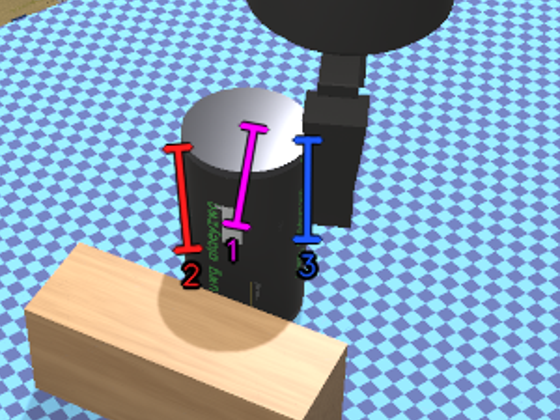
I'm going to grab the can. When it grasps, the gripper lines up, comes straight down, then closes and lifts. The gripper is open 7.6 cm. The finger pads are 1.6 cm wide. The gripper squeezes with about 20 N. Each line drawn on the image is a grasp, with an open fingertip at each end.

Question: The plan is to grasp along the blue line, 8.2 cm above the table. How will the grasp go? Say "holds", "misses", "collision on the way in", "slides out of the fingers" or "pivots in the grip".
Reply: slides out of the fingers
